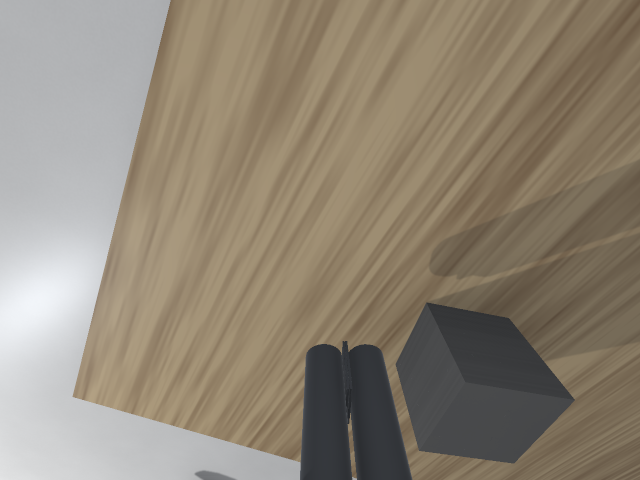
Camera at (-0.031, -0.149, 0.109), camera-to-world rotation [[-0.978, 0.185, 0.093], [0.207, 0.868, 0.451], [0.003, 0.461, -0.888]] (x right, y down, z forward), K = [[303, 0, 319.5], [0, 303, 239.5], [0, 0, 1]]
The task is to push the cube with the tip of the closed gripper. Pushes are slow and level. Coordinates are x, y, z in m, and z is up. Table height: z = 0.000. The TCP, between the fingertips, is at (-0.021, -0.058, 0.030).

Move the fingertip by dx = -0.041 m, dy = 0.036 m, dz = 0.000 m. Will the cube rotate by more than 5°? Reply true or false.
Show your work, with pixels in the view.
The push goes from (343, 358) to (455, 403).
In the view, it goes mostly right.
The center of mass is at (467, 378). Projected to the push's height, it's at (477, 397).
The push's line passes below the center of mass.
Pushing right, below the center of mass, turns it counterclockwise.
Answer: true

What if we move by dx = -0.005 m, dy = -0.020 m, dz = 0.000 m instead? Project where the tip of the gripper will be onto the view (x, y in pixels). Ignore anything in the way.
(348, 315)

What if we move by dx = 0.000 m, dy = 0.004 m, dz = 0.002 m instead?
(346, 369)
